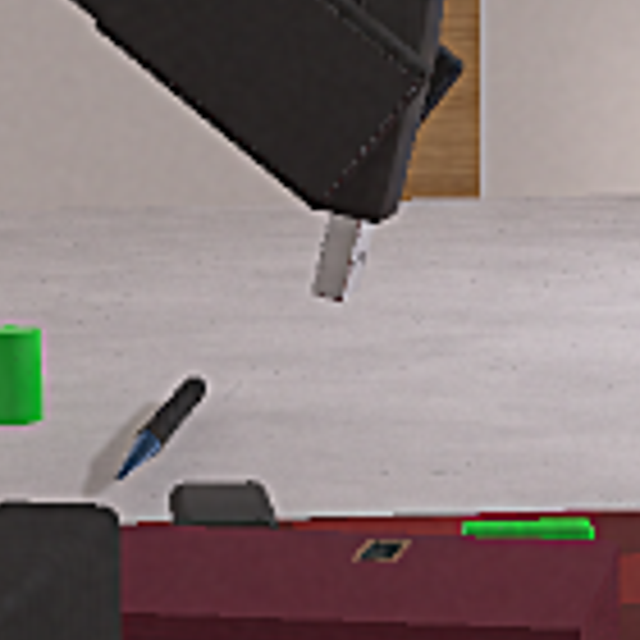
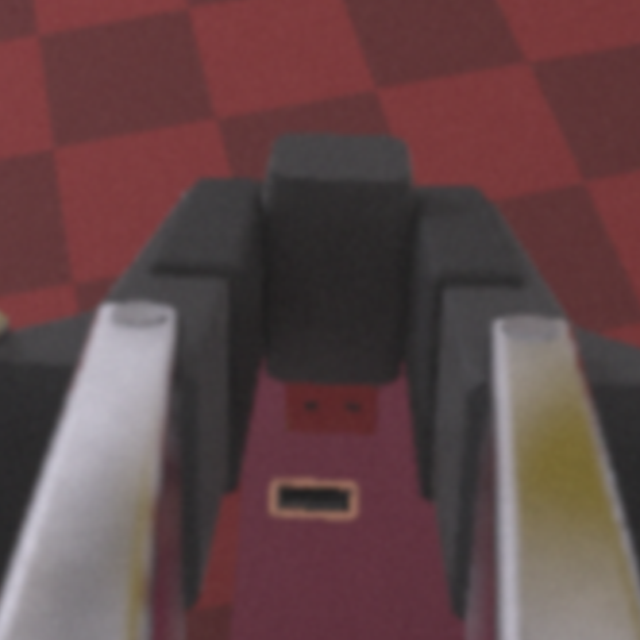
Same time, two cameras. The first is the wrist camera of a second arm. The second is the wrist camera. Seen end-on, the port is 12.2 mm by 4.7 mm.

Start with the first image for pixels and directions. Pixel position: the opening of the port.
(382, 550)
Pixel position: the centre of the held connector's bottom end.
(335, 293)
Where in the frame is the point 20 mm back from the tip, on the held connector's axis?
(368, 155)
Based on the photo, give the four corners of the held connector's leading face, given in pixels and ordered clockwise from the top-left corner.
(310, 294), (329, 283), (359, 292), (341, 302)
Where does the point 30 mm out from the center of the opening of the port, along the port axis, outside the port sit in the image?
(380, 345)
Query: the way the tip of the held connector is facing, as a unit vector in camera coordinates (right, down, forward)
[-0.26, 0.94, 0.22]
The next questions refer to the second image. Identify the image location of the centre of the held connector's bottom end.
(331, 422)
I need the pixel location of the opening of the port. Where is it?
(313, 499)
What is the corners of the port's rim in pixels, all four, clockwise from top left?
(276, 484), (352, 487), (351, 513), (274, 510)
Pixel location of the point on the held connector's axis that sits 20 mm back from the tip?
(335, 313)
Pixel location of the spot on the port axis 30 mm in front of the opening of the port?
(312, 410)
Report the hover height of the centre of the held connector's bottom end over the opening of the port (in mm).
37.6
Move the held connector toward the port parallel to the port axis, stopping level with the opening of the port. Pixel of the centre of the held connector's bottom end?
(329, 532)
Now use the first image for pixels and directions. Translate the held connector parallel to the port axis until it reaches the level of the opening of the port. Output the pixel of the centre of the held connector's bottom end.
(338, 553)
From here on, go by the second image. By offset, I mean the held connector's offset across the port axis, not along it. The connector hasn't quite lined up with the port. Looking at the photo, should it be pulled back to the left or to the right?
It should be pulled back to the left.
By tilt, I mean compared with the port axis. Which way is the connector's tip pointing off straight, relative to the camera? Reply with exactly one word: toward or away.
toward
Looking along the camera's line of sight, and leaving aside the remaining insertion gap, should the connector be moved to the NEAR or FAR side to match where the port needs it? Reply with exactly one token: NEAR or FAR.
FAR
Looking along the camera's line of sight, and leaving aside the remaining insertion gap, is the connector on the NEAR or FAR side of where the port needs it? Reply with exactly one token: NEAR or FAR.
NEAR
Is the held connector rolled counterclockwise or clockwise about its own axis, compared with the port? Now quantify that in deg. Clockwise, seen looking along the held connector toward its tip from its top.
1 degree counterclockwise
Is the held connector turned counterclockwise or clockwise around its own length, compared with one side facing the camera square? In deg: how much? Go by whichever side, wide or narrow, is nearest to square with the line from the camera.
0 degrees
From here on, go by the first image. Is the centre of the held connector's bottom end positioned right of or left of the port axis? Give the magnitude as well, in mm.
6.3 mm left
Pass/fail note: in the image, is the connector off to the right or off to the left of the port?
Off to the left
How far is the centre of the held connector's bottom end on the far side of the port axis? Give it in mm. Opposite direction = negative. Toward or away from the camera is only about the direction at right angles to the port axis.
-1.6
